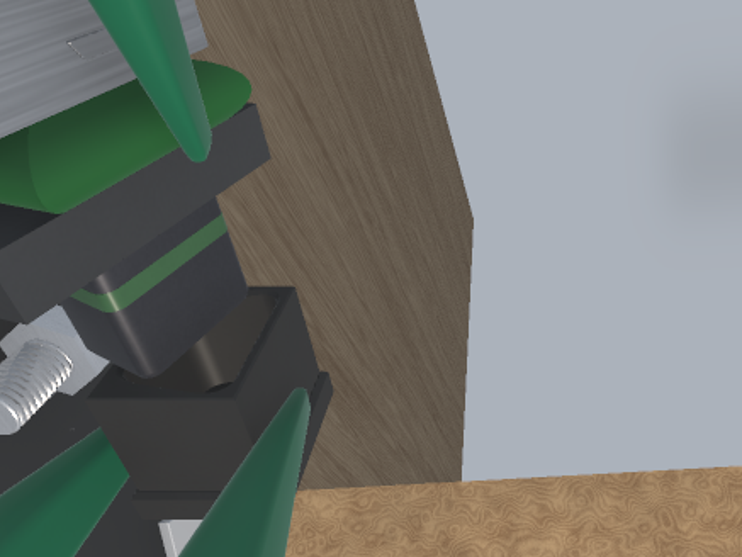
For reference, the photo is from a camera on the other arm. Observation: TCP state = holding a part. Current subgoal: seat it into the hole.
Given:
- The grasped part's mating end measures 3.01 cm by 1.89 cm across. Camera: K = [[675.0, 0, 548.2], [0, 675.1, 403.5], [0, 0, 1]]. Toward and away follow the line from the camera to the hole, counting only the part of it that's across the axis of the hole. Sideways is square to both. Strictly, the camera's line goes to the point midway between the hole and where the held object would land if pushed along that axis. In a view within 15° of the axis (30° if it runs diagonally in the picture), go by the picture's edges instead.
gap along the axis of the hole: 2.1 mm
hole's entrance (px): (200, 336)
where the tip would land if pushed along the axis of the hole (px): (171, 333)

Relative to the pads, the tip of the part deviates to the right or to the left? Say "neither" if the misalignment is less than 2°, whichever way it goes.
neither
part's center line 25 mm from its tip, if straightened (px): (113, 205)

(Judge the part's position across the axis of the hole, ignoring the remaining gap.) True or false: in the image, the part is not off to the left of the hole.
False
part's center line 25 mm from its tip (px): (112, 207)

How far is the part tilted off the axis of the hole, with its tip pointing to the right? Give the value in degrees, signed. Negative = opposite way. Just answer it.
1
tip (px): (167, 325)
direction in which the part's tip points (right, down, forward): [-0.01, 0.73, 0.69]

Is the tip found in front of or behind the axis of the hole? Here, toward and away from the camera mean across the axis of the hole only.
behind

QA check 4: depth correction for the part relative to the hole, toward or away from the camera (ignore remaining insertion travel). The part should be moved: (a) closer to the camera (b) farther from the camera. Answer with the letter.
a

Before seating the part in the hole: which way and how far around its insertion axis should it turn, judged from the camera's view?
counterclockwise 18°

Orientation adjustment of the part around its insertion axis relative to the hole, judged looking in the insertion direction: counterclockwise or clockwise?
counterclockwise
